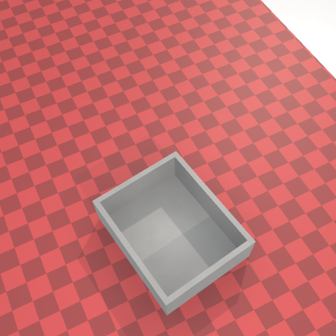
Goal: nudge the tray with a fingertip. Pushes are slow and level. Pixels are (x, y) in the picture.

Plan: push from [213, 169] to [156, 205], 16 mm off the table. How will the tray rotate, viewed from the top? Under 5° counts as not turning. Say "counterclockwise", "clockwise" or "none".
counterclockwise
